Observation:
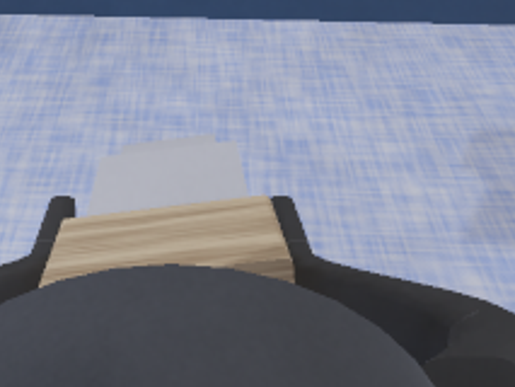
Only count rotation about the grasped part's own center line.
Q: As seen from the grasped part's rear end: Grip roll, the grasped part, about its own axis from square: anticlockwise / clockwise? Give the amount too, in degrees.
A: 8° anticlockwise
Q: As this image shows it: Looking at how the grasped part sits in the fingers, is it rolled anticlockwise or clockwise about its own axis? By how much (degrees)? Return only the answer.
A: 8° anticlockwise
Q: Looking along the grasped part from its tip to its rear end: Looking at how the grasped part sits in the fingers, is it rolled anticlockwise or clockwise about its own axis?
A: Clockwise
